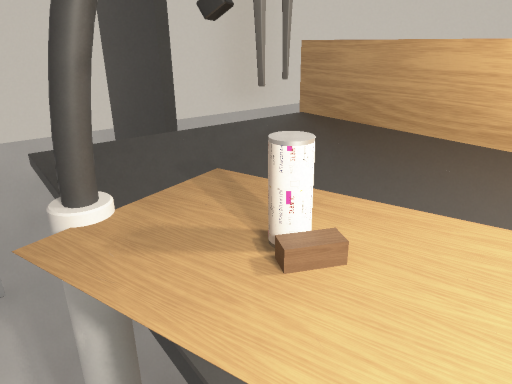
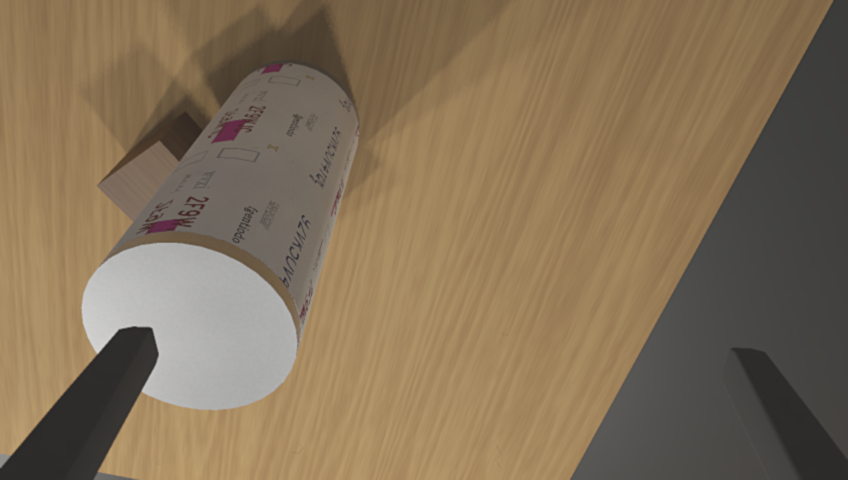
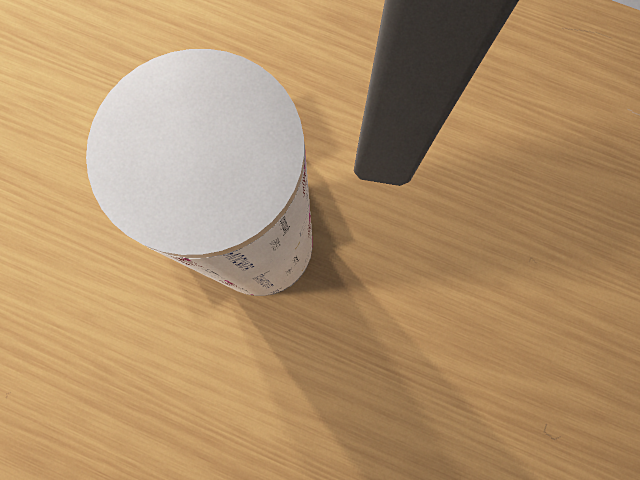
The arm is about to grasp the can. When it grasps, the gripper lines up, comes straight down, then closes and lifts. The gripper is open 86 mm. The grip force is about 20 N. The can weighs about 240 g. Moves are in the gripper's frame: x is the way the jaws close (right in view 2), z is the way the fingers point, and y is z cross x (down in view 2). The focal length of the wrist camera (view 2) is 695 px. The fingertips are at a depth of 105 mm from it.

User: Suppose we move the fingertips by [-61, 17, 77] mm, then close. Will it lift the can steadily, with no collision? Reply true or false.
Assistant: false

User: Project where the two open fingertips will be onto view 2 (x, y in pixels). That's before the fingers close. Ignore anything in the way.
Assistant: [45, 189] and [374, 200]

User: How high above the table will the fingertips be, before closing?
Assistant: 109 mm
